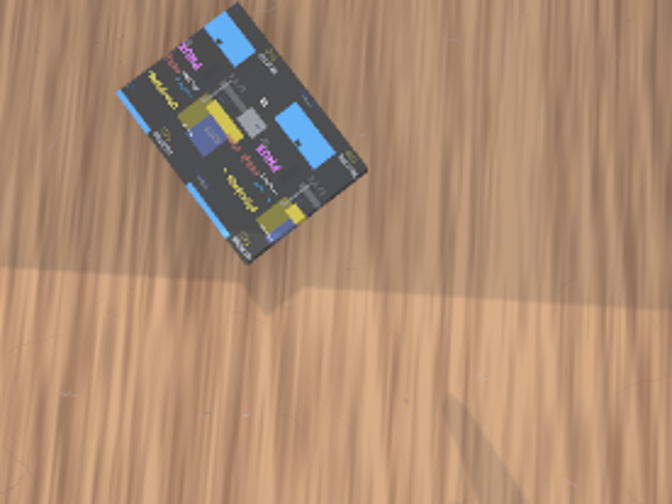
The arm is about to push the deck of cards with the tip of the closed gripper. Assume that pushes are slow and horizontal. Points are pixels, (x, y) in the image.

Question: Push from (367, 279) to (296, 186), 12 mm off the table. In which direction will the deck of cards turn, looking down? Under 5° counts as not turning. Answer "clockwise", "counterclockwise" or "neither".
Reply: neither
